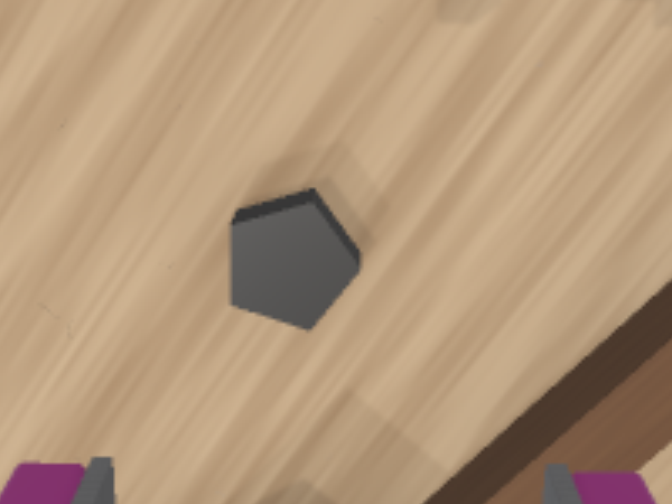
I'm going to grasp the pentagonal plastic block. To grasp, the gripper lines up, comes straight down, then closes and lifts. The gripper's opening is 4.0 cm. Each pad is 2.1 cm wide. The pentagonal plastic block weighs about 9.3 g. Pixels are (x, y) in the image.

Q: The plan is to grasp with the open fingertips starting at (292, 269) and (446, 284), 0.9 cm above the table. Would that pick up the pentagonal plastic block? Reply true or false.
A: false
